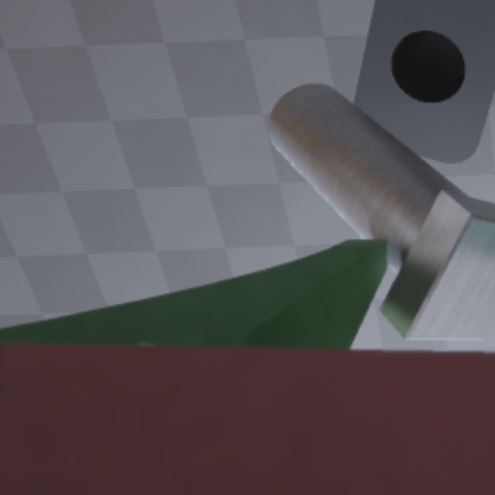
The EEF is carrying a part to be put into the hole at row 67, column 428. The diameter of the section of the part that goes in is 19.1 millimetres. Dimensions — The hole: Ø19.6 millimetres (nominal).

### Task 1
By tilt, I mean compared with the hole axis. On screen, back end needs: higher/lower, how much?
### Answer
Higher, 9°
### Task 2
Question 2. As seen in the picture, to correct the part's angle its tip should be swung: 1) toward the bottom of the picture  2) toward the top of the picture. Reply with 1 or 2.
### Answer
1
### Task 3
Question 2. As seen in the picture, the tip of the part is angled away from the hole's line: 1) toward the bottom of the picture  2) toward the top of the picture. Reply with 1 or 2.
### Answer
2
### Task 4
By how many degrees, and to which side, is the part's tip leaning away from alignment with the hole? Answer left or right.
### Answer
41 degrees, left
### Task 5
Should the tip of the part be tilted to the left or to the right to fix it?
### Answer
The tip should be tilted to the right.
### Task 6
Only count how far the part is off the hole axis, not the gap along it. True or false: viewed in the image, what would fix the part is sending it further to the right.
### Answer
True
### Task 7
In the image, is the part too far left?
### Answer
Yes
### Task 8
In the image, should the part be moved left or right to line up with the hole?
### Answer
Right
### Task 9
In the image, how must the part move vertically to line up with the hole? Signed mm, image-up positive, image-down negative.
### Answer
+6 mm
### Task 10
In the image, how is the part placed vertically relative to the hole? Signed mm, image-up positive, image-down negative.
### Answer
-6 mm
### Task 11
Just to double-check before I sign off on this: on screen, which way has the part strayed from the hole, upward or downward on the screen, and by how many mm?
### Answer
Downward, 6 mm
